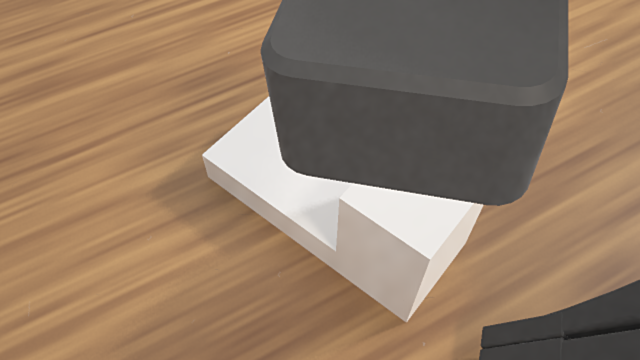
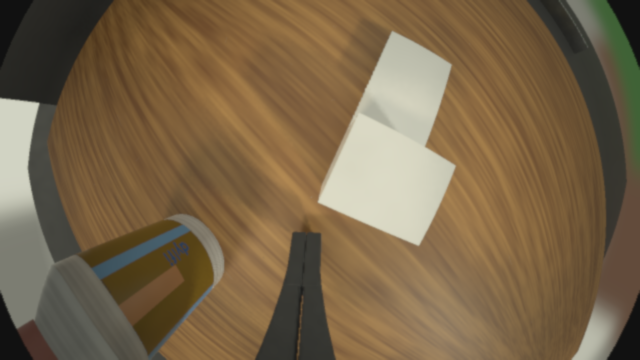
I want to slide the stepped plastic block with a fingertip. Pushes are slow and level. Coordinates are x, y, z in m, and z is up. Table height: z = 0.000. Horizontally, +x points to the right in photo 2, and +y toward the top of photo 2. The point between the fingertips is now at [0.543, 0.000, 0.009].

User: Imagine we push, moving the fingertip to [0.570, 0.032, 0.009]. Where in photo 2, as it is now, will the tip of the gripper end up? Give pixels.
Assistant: [360, 178]

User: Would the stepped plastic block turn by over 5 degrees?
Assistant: No.
